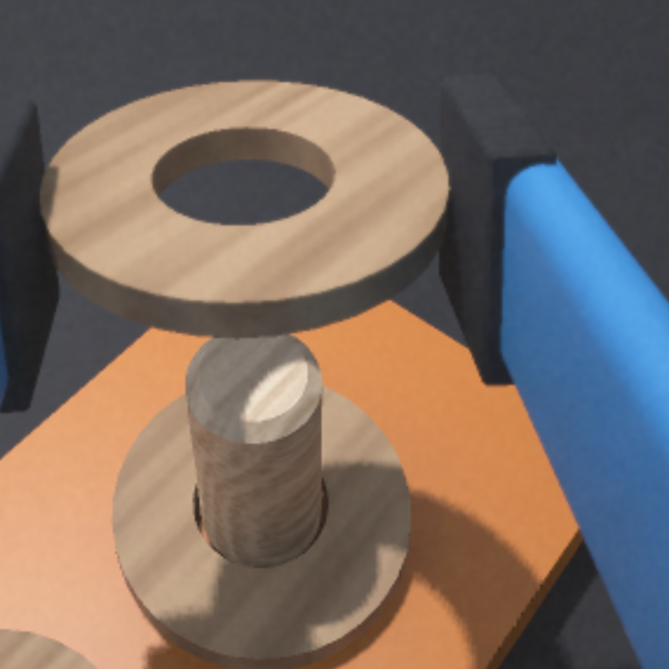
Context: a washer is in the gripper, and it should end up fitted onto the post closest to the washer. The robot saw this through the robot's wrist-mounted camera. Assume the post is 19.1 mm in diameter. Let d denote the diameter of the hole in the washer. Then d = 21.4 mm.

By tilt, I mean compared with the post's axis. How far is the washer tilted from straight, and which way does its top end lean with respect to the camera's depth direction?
13 degrees, top end away from the camera
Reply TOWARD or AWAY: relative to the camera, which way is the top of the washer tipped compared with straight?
AWAY
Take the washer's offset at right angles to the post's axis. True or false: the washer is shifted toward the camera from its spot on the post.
False
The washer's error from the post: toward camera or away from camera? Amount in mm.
Away from camera, 0.6 mm.
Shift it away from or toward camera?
Toward
